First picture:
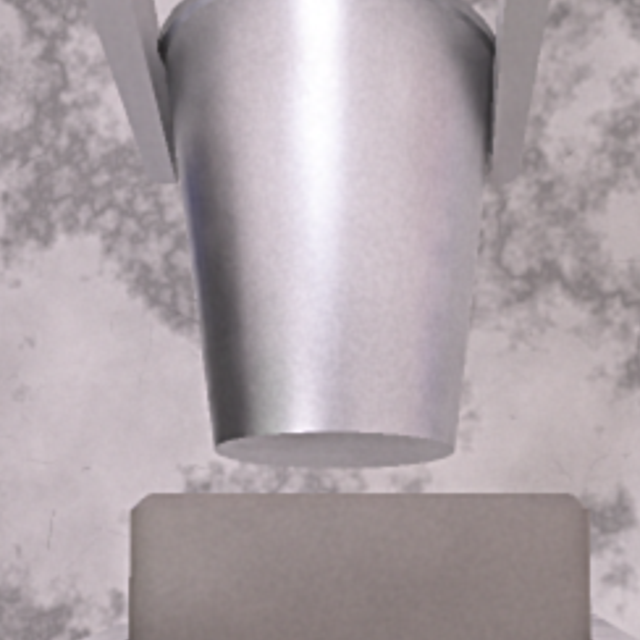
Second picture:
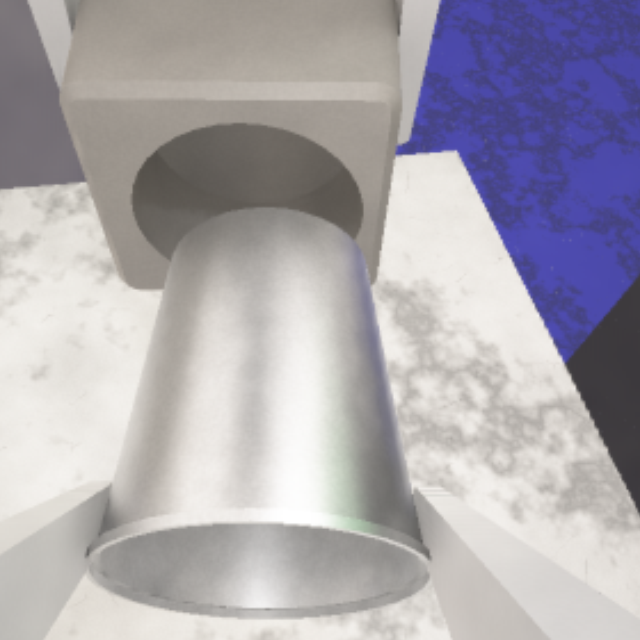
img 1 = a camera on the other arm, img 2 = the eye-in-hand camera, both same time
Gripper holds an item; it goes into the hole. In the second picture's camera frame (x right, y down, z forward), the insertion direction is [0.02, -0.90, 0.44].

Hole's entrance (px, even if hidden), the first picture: (360, 513)
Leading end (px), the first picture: (336, 452)
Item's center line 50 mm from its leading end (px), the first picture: (334, 188)
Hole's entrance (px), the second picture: (248, 215)
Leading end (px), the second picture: (269, 277)
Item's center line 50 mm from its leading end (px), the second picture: (263, 478)
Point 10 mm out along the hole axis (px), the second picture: (246, 250)
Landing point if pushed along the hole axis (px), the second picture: (270, 235)
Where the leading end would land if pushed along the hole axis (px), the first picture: (335, 517)
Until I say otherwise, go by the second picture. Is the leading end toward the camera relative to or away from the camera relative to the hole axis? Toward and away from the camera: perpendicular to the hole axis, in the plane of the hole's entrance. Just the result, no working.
Away
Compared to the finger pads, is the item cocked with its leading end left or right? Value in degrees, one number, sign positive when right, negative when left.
-1
